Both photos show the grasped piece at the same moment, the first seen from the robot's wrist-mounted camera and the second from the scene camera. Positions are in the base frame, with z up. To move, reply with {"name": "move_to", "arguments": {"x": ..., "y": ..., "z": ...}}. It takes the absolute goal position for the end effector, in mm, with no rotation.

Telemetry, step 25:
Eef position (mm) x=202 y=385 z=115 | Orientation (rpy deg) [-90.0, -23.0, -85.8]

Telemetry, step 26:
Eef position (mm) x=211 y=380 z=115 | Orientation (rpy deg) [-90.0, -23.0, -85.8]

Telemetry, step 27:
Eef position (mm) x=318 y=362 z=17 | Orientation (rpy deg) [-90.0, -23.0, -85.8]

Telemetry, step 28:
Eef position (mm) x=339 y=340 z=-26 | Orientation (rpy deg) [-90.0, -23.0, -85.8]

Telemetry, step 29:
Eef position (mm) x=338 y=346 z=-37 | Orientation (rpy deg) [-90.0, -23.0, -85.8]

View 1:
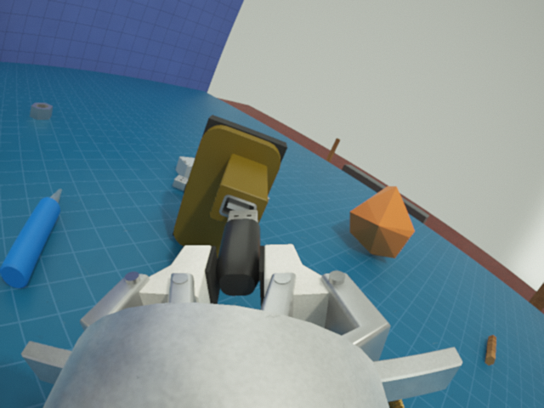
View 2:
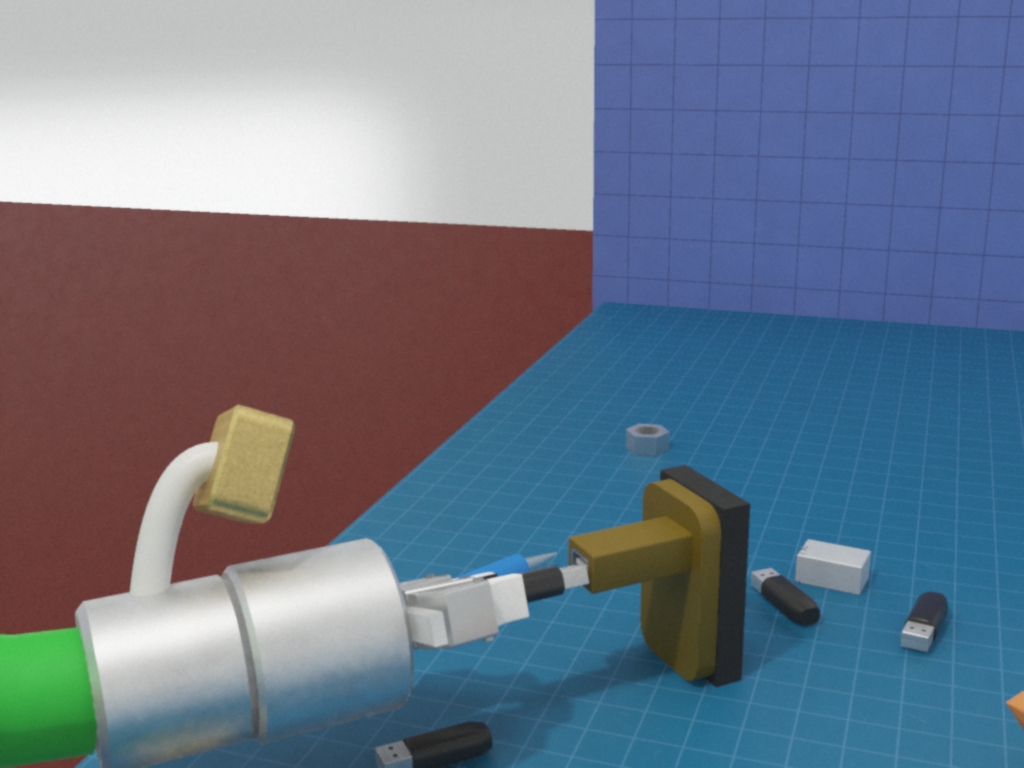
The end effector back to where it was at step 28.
{"name": "move_to", "arguments": {"x": 339, "y": 340, "z": -26}}
